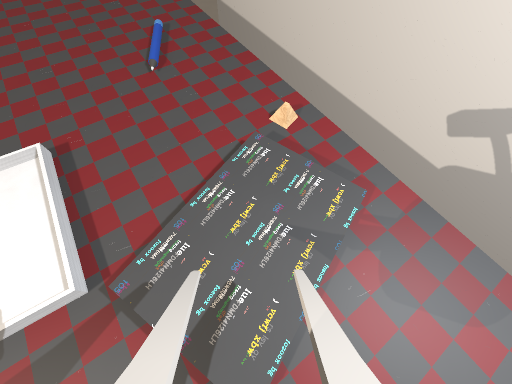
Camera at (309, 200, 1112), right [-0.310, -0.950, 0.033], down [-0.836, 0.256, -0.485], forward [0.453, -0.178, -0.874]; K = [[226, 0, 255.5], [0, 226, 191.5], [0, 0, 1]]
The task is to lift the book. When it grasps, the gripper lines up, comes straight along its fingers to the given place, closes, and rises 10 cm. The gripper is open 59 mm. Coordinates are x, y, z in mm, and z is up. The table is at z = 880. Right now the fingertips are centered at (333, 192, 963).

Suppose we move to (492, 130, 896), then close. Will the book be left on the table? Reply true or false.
true

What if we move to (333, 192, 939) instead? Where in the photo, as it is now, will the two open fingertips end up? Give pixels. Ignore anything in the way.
(206, 278) and (287, 277)

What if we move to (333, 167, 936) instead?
(240, 268) and (318, 267)
